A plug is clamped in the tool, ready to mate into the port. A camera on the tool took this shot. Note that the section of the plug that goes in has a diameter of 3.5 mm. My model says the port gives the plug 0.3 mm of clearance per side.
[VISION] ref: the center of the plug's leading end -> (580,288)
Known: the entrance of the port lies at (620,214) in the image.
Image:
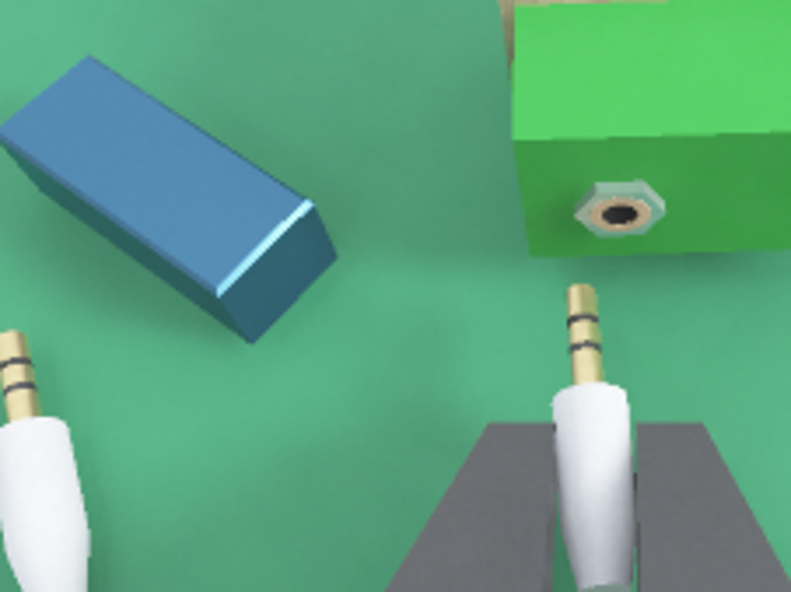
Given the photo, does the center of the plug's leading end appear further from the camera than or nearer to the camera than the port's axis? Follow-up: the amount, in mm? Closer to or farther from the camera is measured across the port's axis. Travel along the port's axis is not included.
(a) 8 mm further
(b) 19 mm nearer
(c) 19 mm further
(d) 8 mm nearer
a

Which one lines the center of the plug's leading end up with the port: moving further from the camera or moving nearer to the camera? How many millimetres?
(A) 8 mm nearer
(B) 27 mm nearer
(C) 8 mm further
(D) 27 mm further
A

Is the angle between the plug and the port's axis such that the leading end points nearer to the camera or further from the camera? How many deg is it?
2° further

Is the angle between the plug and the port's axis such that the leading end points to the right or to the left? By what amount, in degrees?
3° left

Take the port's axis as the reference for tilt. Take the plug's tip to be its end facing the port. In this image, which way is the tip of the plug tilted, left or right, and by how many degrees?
Left, 3 degrees
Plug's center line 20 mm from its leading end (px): (593,451)
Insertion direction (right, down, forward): [-0.04, -0.87, 0.49]
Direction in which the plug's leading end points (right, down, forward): [-0.09, -0.86, 0.51]
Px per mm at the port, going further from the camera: 4.9
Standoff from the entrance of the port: 5 mm
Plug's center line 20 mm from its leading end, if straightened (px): (584,454)
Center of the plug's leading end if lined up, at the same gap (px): (621,253)
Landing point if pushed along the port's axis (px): (579,251)
